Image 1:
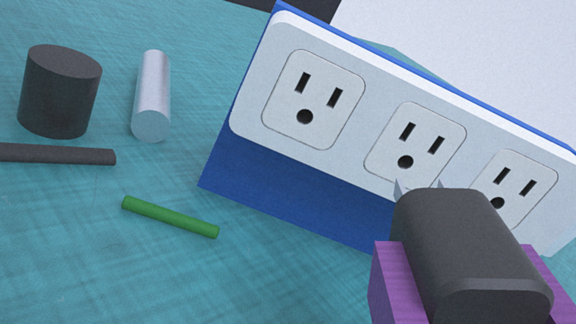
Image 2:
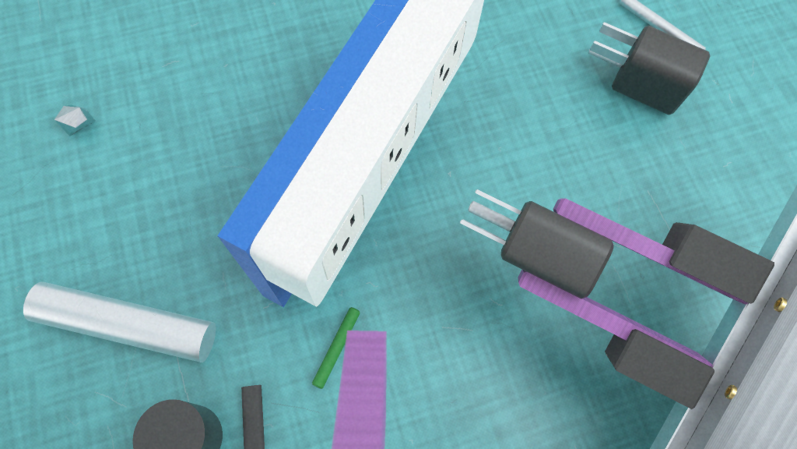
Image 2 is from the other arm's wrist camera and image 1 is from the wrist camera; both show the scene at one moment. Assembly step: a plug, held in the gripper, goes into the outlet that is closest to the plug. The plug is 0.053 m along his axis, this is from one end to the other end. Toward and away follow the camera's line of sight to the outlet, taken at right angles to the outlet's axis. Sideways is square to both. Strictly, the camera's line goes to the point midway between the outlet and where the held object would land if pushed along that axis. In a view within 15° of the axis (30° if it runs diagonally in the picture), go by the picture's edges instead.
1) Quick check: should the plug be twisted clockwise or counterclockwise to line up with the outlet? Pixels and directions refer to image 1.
clockwise

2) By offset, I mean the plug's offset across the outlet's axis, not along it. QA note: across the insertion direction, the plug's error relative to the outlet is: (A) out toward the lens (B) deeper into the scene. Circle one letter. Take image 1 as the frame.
A

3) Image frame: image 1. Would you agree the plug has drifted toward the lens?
Yes

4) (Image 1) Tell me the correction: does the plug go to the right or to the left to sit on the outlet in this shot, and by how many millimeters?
To the right, 6.8 millimeters

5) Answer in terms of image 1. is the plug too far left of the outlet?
yes

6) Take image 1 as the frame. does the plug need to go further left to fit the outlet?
no
